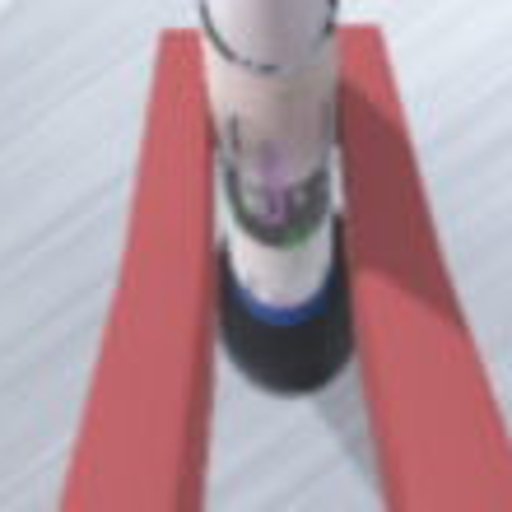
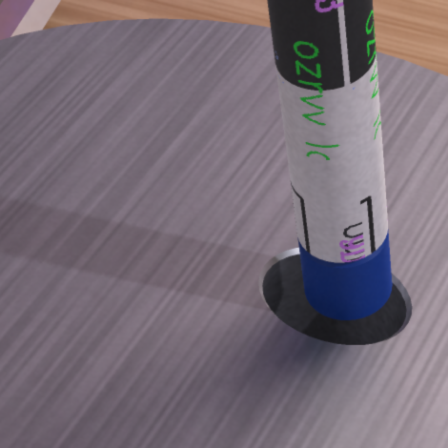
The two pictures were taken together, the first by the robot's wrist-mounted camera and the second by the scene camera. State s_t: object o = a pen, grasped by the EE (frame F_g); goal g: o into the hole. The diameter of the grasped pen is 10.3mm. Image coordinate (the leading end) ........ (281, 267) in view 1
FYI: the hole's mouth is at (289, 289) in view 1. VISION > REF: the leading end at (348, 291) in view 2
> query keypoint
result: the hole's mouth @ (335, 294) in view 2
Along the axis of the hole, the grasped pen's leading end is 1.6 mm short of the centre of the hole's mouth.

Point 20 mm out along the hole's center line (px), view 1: (217, 249)
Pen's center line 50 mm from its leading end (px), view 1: (276, 155)
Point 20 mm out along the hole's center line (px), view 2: (372, 159)
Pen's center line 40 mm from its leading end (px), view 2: (324, 51)
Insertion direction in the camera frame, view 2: [-0.10, 0.78, 0.62]
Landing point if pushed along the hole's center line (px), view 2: (345, 301)
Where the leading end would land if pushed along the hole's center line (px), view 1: (287, 270)

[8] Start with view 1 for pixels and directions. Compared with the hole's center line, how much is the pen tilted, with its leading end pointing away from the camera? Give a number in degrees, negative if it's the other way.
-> 19

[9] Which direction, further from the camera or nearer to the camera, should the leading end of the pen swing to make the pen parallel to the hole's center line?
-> Nearer

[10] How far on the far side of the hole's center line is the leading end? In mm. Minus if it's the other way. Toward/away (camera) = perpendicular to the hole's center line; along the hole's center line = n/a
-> 0.8

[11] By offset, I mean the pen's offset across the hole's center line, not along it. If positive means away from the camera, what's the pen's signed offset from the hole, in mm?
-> +0.8 mm

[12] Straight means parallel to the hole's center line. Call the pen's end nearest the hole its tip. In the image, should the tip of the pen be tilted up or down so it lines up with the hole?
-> up

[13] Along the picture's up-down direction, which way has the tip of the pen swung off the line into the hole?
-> Downward

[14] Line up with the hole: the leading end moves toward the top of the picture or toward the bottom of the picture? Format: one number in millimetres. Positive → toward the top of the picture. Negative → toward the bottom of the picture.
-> -1.4

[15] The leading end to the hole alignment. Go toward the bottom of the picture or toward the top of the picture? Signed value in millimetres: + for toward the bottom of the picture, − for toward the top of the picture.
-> 1.4
